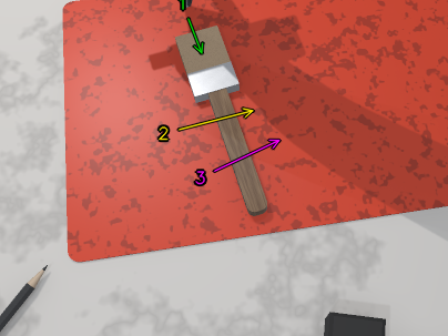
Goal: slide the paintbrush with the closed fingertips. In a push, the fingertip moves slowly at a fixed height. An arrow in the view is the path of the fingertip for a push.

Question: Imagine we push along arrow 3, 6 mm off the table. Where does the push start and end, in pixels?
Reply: From [214, 171] to [279, 140]

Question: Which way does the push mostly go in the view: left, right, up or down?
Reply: right

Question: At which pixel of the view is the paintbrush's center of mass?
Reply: [219, 99]

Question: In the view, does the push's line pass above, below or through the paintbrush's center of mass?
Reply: Below it

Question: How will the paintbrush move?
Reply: It slides, and turns counterclockwise by about 30° (seen from above).
